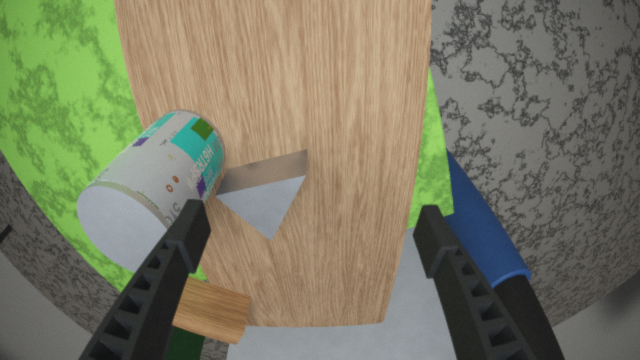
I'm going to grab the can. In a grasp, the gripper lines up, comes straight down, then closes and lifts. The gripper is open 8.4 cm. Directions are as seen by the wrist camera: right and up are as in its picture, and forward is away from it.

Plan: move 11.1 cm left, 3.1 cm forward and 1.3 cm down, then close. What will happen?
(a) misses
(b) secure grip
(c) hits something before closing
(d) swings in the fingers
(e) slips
b
